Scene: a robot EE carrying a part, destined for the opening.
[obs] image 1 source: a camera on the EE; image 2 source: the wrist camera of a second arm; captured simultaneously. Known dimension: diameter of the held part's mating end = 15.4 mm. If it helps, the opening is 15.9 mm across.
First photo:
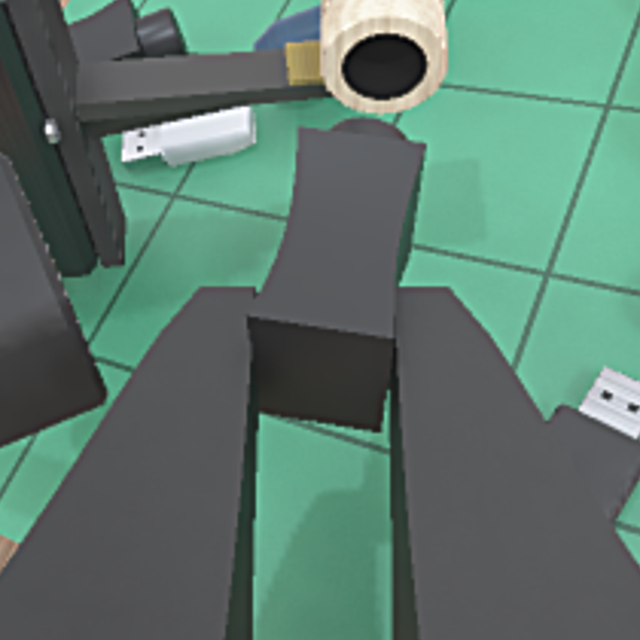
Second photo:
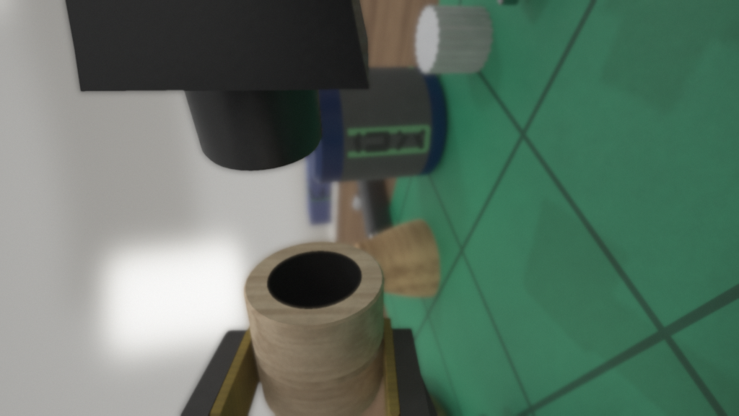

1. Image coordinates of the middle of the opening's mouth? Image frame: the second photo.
[315, 276]
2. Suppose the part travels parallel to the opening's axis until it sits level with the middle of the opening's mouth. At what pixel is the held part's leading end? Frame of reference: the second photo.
[283, 291]
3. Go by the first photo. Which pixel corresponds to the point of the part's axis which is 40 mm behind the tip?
[324, 355]
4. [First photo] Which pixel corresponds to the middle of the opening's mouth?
[384, 68]
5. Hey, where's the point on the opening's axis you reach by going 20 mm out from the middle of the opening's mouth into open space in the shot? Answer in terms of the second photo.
[305, 165]
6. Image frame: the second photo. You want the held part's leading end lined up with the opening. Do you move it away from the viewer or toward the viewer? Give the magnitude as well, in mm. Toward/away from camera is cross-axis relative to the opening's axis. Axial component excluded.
away, 3 mm
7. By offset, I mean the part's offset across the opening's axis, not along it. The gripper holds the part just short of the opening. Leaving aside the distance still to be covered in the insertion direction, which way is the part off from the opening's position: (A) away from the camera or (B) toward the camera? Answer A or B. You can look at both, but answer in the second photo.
B
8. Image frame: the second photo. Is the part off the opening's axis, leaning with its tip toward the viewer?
no
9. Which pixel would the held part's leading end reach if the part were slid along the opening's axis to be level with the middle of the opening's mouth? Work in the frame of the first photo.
[365, 48]
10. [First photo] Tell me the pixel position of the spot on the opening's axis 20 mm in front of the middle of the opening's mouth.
[387, 148]
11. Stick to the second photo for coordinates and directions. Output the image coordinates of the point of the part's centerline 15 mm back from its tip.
[240, 16]
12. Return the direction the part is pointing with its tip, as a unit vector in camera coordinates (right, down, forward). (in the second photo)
[0.01, 0.80, 0.60]
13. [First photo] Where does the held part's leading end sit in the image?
[368, 149]
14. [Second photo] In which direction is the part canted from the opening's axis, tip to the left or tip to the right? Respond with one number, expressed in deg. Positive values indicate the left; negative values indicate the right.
-2
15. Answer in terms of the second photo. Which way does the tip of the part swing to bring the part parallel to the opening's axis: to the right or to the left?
left
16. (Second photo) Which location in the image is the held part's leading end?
[264, 141]
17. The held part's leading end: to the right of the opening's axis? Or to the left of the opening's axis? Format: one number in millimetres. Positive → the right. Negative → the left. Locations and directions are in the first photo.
-3
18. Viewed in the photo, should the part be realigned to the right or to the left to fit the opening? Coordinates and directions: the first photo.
Right
